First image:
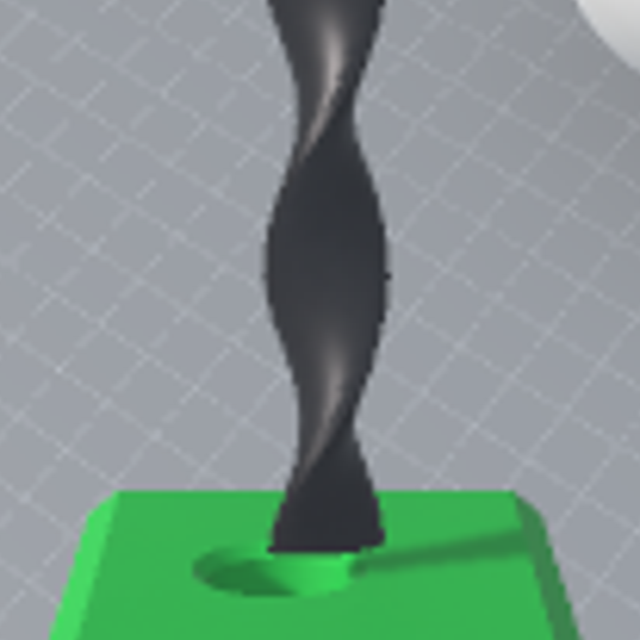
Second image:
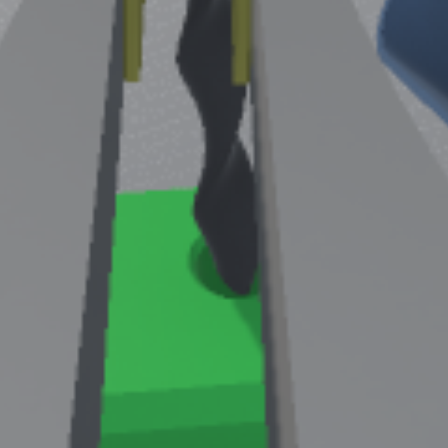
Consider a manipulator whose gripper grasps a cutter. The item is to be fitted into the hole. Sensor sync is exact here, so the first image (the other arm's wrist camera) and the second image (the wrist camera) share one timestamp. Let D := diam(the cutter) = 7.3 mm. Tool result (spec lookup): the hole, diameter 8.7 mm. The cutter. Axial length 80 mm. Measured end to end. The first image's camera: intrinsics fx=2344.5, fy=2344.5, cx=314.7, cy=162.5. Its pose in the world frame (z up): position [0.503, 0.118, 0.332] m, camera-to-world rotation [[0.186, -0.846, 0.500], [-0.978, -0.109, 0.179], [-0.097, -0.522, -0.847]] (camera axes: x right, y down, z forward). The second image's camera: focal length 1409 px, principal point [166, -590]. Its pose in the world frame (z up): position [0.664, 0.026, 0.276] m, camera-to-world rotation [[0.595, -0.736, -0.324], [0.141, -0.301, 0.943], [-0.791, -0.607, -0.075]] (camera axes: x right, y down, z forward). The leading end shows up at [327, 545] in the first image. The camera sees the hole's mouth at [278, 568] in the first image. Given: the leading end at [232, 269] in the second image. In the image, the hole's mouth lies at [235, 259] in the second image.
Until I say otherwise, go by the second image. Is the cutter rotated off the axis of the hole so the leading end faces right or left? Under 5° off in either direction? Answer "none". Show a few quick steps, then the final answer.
Leading end at [232, 269]
30 mm back along its center line: [207, 20]
If it were straight, that would be at [222, 19]
The difference has a component of 14.8 px left
At about 9.88 px/mm, that's 14.8 / 9.88 = 1.5 mm
Its back end leans asin(1.5 / 30) = 3° that way, so its leading end points right
Answer: none
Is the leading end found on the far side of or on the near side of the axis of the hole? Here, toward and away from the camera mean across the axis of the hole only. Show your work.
The second image: leading end at [232, 269], hole at [235, 259]
The first image: leading end at [327, 545], hole at [278, 568]
Let g be the gap along the axis, d the offset away from the second image's camera, and s the offset to the right in the second image
s ≈ -0.3 mm
In the second image it looks -0.9 mm out along the axis: 0.72 g + 0.69 d = -0.9
In the first image it looks 2.8 mm across the axis (right is positive): -1.0 d + 0.08 s = 2.8
Solving: g = 1.5 mm, d = -2.8 mm
Answer: near side
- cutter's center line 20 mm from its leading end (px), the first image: [325, 211]
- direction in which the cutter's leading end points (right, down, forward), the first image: [0.00, 0.98, 0.20]
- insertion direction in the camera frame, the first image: [0.00, 0.99, 0.15]
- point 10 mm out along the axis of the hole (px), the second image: [232, 180]
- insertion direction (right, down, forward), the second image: [0.05, 0.97, 0.22]
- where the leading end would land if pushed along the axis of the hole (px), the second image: [233, 281]
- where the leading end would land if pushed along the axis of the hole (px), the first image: [327, 571]
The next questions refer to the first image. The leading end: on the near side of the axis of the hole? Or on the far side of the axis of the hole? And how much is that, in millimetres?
0.5 mm to the near side
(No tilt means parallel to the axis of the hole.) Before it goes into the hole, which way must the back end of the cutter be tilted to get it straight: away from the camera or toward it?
The back end must be tilted 3° away from the camera.
